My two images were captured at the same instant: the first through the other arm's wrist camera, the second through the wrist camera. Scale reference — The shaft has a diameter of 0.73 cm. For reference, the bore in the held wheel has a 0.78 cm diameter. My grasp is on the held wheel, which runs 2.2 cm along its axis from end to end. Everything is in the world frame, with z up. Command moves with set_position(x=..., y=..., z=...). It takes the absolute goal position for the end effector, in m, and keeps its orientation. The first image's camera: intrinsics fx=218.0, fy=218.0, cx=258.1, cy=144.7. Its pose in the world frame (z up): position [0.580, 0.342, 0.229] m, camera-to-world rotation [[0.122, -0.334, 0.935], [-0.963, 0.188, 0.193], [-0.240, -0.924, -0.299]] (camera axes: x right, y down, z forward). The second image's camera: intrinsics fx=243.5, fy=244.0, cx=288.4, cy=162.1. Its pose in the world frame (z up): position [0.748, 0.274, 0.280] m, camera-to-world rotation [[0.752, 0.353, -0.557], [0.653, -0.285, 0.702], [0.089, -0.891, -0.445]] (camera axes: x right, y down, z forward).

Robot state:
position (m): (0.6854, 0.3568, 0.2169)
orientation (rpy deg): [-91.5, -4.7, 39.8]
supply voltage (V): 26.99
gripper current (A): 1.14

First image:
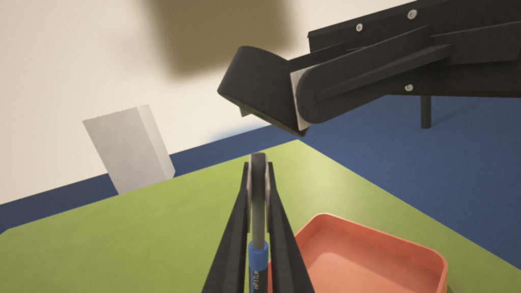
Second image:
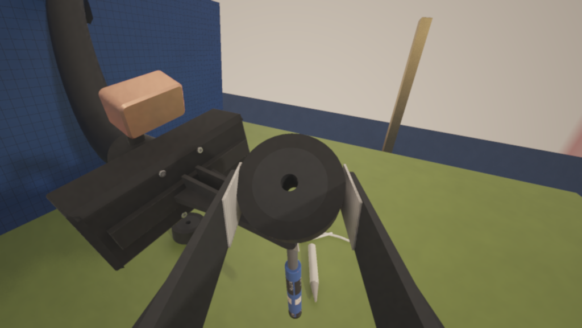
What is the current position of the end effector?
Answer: (0.6854, 0.3568, 0.2169)
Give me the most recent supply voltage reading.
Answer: 26.99 V
